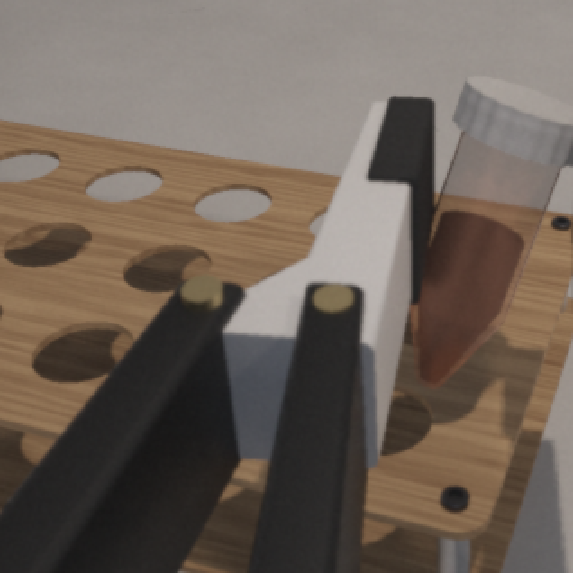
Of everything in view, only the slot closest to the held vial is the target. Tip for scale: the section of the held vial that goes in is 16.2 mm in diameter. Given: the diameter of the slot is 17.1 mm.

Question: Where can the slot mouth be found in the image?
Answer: (380, 417)

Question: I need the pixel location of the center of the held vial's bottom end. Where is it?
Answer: (428, 381)

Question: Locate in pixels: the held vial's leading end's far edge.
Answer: (427, 375)

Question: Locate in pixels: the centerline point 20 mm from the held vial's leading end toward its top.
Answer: (468, 270)

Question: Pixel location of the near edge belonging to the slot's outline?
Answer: (378, 456)

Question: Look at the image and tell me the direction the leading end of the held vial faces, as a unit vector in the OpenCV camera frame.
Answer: [-0.32, 0.93, 0.19]

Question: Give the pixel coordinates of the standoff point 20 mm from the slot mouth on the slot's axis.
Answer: (379, 314)

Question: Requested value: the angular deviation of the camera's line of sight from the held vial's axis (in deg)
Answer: 63°

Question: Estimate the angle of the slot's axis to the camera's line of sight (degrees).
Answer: 49°

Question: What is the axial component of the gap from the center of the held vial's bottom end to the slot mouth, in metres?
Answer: 0.0067 m

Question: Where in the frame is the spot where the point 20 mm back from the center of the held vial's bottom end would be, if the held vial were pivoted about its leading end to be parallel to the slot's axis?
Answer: (430, 275)

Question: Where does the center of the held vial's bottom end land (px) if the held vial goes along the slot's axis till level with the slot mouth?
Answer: (427, 415)

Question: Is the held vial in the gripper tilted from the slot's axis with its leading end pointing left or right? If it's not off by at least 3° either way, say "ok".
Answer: left

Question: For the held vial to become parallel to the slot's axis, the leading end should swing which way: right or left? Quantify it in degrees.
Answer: right, 18°

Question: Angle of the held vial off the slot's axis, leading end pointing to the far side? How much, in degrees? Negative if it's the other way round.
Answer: -11

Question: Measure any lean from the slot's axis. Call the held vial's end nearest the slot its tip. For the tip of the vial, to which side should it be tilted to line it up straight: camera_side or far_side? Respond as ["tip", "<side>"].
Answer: ["tip", "far_side"]

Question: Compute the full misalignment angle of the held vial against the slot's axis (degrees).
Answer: 21°
